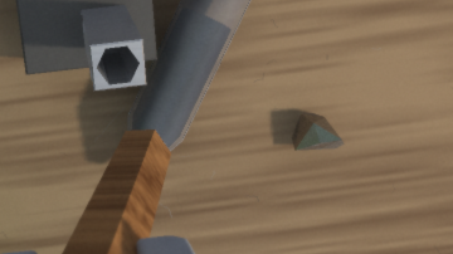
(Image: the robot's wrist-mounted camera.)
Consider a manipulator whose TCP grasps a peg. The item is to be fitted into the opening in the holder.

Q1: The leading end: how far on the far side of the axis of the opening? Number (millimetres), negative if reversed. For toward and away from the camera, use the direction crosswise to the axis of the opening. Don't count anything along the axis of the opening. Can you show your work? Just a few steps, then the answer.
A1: Leading end at (142, 154), opening at (118, 65)
Gap along the axis ≈ 72.6 mm
Pushed straight in, it lands at (109, 52)
Its miss has a component of 14.7 px closer to the camera
Scale that way ≈ 3.67 px/mm
Offset = 14.7 / 3.67 = 4.0 mm
=> -4.0
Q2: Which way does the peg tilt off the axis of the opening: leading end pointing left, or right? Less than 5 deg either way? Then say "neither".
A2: Right
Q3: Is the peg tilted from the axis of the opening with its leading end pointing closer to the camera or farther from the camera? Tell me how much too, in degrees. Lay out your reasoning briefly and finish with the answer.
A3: Leading end at (142, 154)
30 mm back along its center line: (119, 211)
If it were straight, that would be at (167, 232)
The difference has a component of 30.7 px closer to the camera
At about 6.43 px/mm, that's 30.7 / 6.43 = 4.8 mm
Its rear end leans asin(4.8 / 30) = 9° that way, so its leading end points farther from the camera
=> Farther, 9 deg
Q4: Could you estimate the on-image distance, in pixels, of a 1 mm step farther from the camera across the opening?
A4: 3.7
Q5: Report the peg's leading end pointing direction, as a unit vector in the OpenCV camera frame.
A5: [0.19, -0.21, 0.96]
